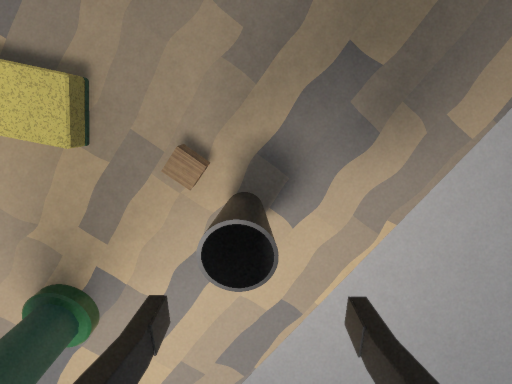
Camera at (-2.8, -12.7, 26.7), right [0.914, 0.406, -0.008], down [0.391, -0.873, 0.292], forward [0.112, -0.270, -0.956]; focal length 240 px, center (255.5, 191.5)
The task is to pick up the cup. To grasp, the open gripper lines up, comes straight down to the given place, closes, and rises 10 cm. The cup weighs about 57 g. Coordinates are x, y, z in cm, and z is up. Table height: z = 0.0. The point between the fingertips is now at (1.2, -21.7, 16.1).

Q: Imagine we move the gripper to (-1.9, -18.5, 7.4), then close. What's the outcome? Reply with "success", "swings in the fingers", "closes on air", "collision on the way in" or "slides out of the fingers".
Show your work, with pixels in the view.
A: Open fingertips: (181, 189) and (296, 189)
Their height above the table: 7.4 cm
Way in: clear.
Between the pads: nothing. They close 0.6 cm to the side of it.
Answer: closes on air
